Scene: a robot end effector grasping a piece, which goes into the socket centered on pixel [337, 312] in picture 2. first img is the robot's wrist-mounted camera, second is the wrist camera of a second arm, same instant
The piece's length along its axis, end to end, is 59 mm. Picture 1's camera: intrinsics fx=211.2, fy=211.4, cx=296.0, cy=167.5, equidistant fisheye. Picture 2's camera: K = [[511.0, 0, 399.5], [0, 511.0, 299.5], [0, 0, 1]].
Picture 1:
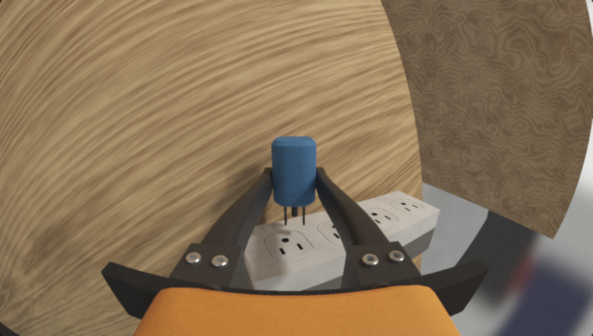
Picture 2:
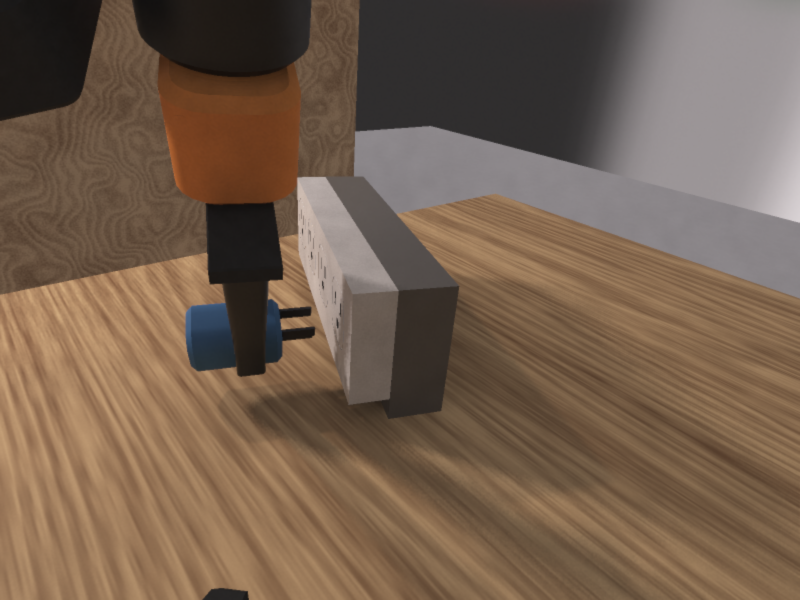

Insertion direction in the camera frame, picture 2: [0.95, -0.08, 0.29]
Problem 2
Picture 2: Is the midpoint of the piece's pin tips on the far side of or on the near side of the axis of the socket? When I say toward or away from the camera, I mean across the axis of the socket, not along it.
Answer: Far side
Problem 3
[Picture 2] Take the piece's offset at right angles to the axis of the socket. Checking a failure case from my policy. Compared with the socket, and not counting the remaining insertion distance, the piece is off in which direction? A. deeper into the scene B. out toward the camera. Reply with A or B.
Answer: A
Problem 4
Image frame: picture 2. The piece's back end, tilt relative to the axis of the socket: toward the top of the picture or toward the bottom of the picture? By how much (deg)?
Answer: 0°
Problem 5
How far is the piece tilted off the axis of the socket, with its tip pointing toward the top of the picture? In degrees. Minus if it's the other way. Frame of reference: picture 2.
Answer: 0
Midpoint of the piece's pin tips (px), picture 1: (294, 219)
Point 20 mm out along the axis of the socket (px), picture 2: (296, 316)
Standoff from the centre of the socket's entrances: 10.7 mm
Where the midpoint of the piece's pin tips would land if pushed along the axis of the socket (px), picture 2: (333, 325)
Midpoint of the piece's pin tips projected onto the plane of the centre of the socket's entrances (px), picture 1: (294, 231)
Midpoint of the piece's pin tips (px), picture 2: (312, 326)
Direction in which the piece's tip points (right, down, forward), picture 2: [0.95, -0.08, 0.29]
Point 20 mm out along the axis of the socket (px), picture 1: (287, 220)
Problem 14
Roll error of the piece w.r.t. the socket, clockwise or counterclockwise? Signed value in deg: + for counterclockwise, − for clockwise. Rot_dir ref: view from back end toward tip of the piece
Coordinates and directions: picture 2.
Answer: -23
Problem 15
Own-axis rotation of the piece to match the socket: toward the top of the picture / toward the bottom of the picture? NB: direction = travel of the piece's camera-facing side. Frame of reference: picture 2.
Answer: Up
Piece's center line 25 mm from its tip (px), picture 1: (294, 188)
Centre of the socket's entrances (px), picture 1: (288, 244)
